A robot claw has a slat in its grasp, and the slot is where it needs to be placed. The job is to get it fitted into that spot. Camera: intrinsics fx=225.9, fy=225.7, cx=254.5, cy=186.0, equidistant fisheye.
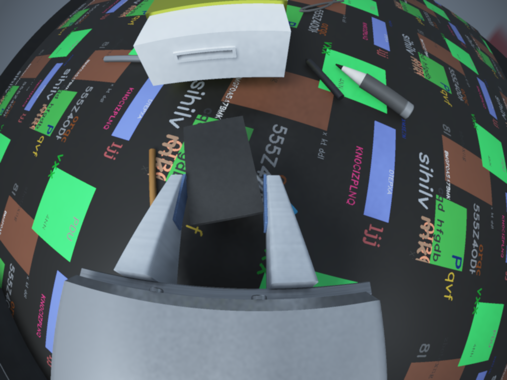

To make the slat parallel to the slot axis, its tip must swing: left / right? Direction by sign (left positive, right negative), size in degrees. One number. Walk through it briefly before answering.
Tip at x=213, y=122
50 mm back along its center line: x=224, y=200
If it were straight, that would be at x=209, y=204
The difference has a component of 14.0 px right
At about 1.97 px/mm, that's 14.0 / 1.97 = 7.1 mm
Its rear end leans asin(7.1 / 50) = 8° that way, so its tip points left
Final answer: -8

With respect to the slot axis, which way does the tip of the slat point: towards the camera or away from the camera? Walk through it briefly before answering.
Tip at x=213, y=122
50 mm back along its center line: x=224, y=200
If it were straight, that would be at x=209, y=204
The difference has a component of 3.2 px towards the camera
At about 0.5 px/mm, that's 3.2 / 0.5 = 6.4 mm
Its rear end leans asin(6.4 / 50) = 7° that way, so its tip points away from the camera
Final answer: away

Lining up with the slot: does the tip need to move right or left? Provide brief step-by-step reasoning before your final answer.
Tip at x=213, y=122, slot at x=204, y=54
Gap along the axis ≈ 43.6 mm
Pushed straight in, it lands at x=217, y=73
Its miss has a component of 15.4 px right
Scale that way ≈ 1.47 px/mm
Offset = 15.4 / 1.47 = 10.5 mm
Final answer: left

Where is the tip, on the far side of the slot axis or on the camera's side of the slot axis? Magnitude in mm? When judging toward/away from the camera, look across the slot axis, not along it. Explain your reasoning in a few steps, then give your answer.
Tip at x=213, y=122, slot at x=204, y=54
Gap along the axis ≈ 43.6 mm
Pushed straight in, it lands at x=217, y=73
Its miss has a component of 17.1 px away from the camera
Scale that way ≈ 1.07 px/mm
Offset = 17.1 / 1.07 = 16.0 mm
Final answer: 16.0 mm to the far side
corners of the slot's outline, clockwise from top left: x=176, y=55, x=232, y=50, x=232, y=55, x=178, y=60
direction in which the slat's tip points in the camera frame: [-0.20, -0.90, 0.39]
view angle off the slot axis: 39 degrees
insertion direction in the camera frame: [-0.03, -0.95, 0.31]
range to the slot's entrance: 15.6 cm
